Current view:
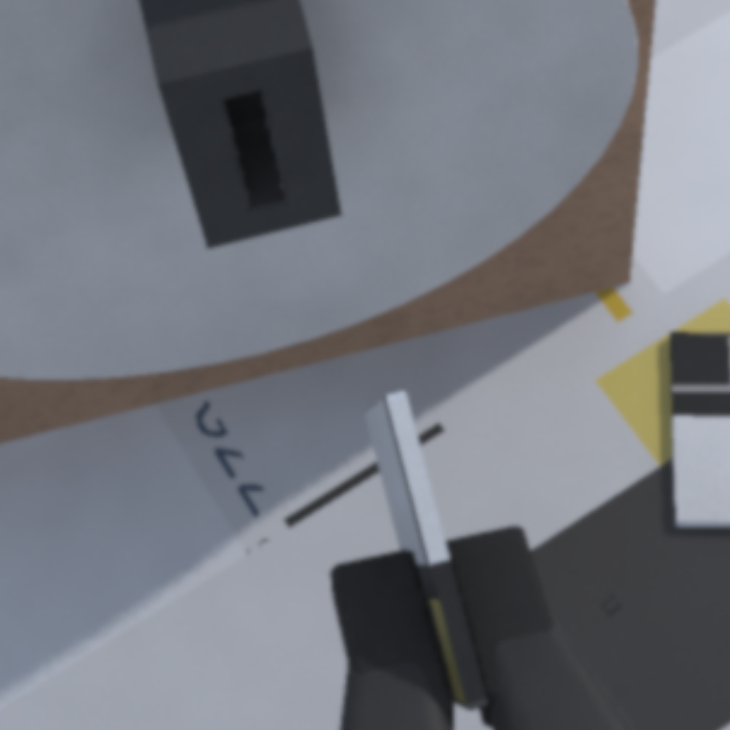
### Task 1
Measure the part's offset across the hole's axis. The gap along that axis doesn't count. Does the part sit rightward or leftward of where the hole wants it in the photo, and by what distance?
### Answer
Rightward, 7 mm

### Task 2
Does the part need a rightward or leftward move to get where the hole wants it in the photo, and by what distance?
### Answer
Leftward, 7 mm

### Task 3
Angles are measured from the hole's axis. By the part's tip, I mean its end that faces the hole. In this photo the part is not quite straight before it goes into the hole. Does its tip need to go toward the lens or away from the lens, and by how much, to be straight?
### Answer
Away from the lens, 20°

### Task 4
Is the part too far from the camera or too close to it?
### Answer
Too close to the camera, by 2 mm.
